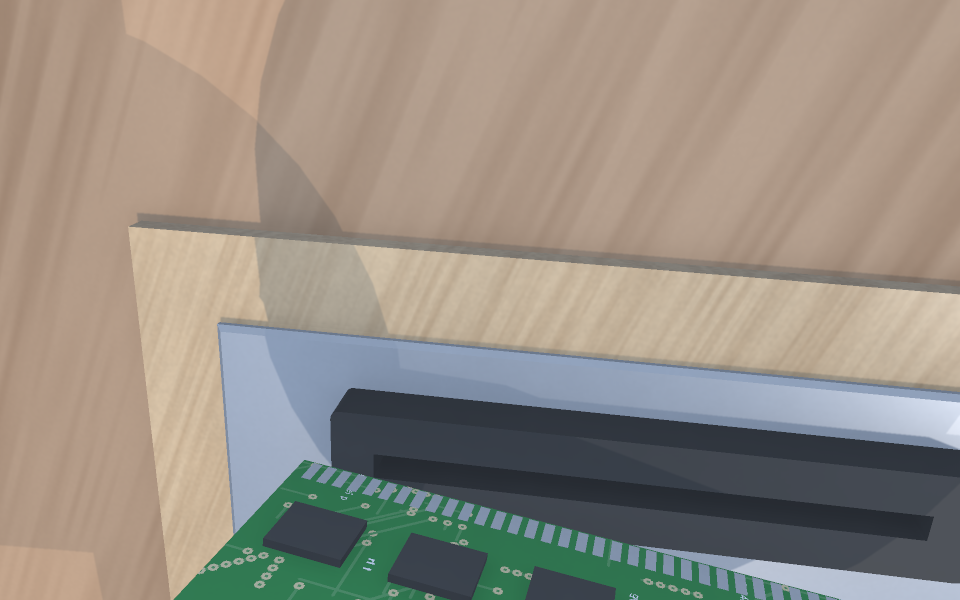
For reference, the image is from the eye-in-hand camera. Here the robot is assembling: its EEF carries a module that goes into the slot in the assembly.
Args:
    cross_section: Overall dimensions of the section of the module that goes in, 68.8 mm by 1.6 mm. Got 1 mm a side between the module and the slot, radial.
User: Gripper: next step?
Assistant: Swing the module's back end 6° to the right and 3° away from the viewer, pivoting on its leading end. Turn it 5° anticlockwise, as seen from its back end. Shift the module 8.9 mm to the right and 0.7 mm away from the viewer. Then slide it straight in.
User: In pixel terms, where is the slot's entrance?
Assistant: (641, 496)
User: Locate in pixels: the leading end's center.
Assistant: (569, 533)
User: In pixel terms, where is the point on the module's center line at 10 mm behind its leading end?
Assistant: (557, 586)
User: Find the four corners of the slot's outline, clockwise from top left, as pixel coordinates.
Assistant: (373, 454), (934, 516), (927, 541), (373, 477)
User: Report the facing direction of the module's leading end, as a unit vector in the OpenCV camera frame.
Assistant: [0.24, -0.28, 0.93]
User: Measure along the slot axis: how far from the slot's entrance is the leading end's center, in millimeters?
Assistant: 9.0 mm
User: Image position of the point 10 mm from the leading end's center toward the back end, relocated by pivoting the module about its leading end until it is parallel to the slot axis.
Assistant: (567, 591)
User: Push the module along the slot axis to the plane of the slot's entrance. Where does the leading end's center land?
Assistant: (571, 490)
